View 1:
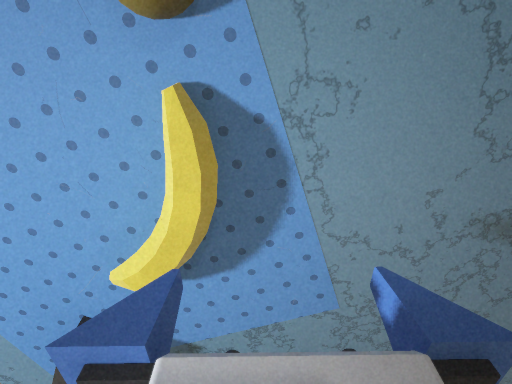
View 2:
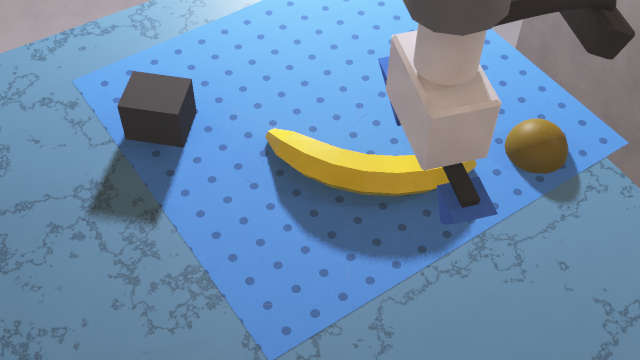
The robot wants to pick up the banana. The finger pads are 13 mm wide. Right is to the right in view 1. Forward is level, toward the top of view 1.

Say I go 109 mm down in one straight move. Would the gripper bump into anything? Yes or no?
Yes
